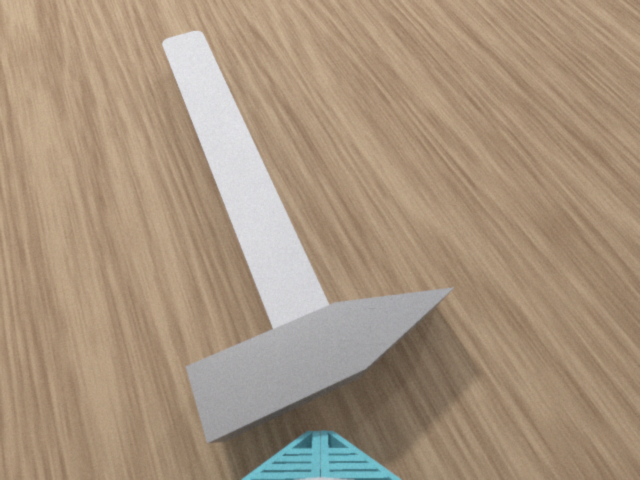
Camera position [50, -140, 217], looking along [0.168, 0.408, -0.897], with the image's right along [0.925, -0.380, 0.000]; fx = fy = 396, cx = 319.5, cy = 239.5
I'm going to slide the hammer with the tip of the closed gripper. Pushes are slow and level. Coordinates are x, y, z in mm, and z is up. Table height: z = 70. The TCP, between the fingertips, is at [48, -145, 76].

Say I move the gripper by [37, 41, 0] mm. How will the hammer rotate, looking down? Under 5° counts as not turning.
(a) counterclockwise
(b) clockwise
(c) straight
a
